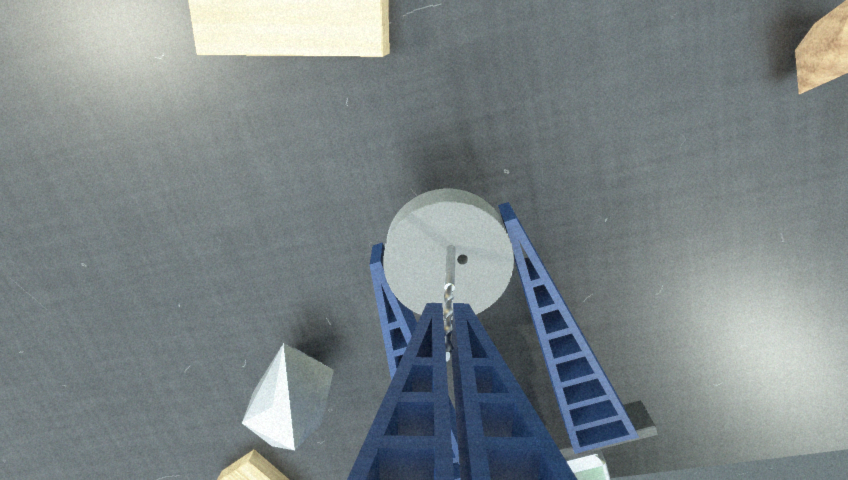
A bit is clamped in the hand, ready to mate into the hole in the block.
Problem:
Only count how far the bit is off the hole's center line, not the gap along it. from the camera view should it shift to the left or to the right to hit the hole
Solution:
to the right

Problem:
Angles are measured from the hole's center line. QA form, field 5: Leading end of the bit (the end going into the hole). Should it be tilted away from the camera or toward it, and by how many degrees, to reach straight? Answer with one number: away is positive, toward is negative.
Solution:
4°

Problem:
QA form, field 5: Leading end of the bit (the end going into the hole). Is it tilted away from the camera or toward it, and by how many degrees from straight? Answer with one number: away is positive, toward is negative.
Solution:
-4°

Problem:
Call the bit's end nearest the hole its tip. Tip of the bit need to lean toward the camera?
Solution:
No

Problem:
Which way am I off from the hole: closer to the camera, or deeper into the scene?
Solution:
Closer to the camera.

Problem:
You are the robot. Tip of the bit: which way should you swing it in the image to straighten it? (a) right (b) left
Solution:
b
